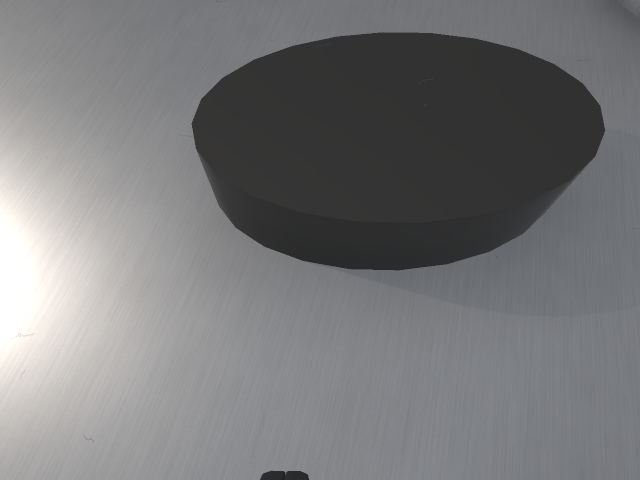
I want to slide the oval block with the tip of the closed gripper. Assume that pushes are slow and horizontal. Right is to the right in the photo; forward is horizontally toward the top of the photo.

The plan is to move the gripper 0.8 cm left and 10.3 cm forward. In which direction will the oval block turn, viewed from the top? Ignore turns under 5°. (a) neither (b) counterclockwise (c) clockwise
c
